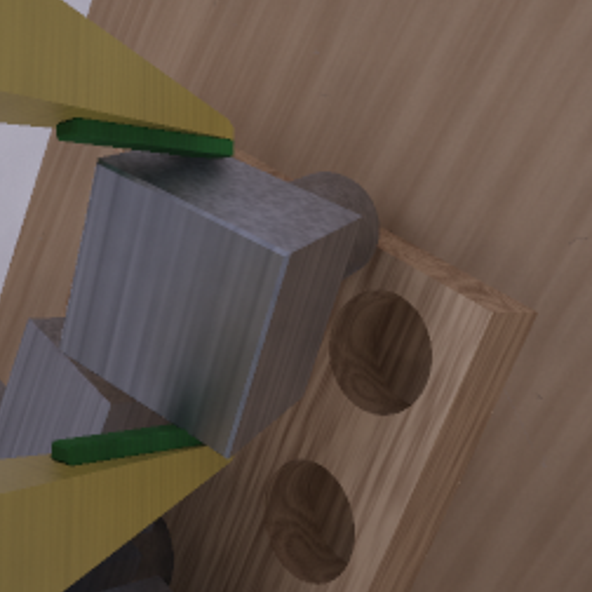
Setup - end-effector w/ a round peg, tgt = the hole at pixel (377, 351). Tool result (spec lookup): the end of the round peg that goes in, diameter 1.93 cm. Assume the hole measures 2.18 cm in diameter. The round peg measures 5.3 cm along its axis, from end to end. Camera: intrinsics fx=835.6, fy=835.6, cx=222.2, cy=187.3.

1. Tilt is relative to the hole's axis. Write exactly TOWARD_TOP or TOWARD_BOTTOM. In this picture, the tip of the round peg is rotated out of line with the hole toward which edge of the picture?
TOWARD_TOP

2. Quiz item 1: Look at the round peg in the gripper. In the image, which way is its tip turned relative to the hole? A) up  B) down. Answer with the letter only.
A

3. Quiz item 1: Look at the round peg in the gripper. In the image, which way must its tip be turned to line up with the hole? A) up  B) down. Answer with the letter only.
B

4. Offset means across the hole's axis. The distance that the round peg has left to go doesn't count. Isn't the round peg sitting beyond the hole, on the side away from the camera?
Yes

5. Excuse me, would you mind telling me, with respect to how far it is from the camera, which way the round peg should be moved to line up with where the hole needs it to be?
Nearer the camera

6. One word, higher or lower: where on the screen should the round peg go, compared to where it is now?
lower

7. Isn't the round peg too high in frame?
Yes

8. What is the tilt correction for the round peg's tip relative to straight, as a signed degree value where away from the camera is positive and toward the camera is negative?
-12°

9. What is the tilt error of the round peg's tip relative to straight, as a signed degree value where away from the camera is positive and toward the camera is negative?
+12°

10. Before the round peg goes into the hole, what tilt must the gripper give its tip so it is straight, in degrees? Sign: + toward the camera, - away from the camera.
+12°
